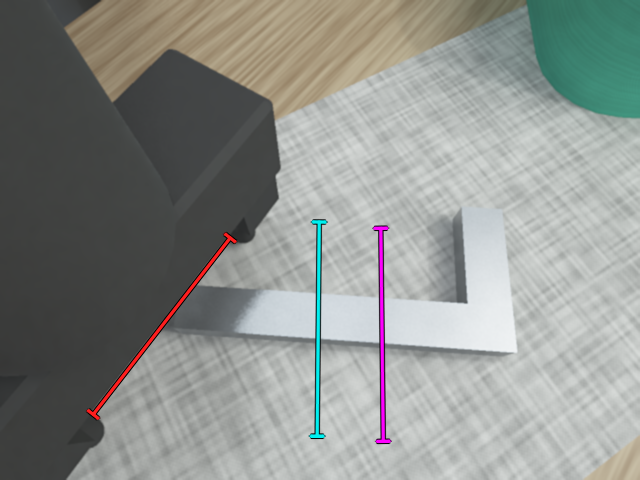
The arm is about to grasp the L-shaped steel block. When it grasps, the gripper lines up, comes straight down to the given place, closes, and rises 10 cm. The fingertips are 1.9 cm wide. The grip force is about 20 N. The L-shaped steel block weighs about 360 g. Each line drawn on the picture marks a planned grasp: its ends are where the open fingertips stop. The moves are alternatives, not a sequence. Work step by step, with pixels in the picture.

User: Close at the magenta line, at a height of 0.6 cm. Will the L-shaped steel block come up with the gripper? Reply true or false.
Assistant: Open fingertips: [383, 441] and [380, 228]
Way in: clear.
The fingers overlap it by 0.8 cm from their tips.
Width at the pads: 1.7 cm
Once gripped, the pads press on it head-on.
Weight: about 360 g
Center of mass: [379, 305], 0.8 cm horizontally from the middle of where it's gripped
The pads can hold that.
Answer: true

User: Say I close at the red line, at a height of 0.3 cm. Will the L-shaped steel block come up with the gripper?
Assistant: Open fingertips: [93, 414] and [230, 237]
Way in: clear.
The fingers overlap it by 1.1 cm from their tips.
They only catch its edge, so the first finger pushes it aside.
Answer: No.
